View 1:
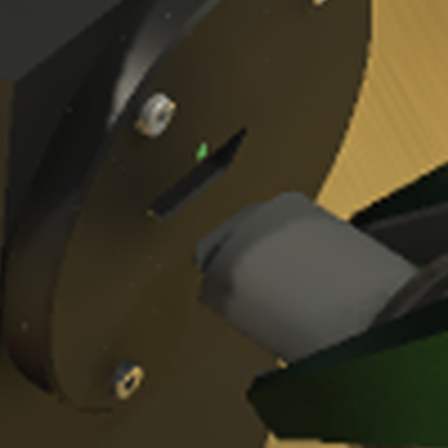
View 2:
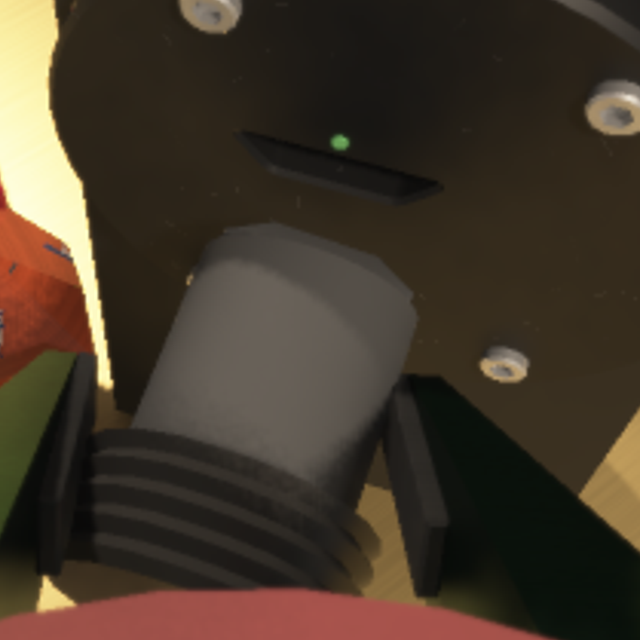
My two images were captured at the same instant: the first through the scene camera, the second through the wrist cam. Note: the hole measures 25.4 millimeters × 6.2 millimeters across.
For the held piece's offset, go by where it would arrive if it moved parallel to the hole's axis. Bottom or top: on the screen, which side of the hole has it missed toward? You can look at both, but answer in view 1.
bottom
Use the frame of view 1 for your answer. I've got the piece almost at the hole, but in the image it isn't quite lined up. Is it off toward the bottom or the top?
bottom
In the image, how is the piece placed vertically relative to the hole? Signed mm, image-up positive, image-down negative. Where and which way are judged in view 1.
-5.1 mm
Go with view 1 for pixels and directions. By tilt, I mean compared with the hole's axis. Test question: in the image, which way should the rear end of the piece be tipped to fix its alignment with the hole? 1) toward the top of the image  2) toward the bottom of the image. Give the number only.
1
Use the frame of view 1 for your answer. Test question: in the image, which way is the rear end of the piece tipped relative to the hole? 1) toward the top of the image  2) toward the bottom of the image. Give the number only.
2
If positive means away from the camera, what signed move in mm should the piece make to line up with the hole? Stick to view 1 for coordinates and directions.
-6.8 mm
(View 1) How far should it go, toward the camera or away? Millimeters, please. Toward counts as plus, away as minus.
+6.8 mm
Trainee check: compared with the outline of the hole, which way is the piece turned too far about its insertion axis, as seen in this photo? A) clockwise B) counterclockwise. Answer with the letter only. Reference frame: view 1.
A
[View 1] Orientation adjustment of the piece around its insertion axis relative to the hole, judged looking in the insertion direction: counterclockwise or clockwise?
counterclockwise
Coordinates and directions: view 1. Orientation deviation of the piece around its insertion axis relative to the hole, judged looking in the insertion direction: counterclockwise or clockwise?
clockwise
